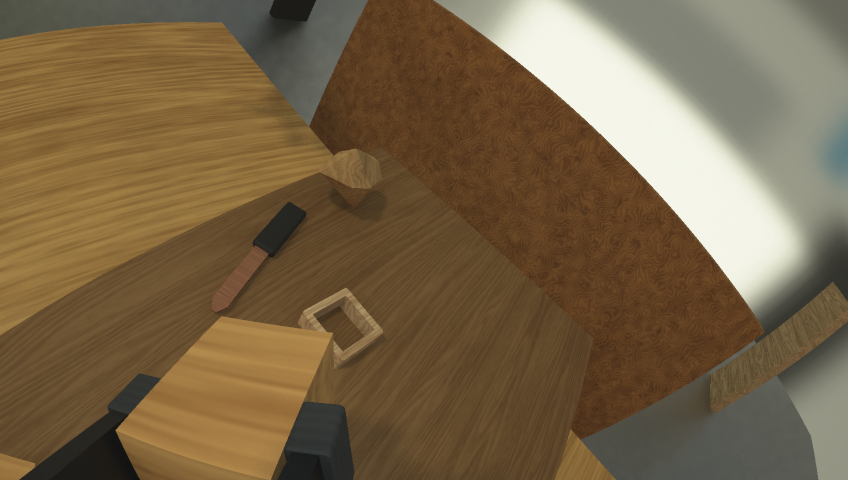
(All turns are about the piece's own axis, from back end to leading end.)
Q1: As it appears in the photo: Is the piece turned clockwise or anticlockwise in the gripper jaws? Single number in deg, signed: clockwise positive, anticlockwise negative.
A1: 4.4
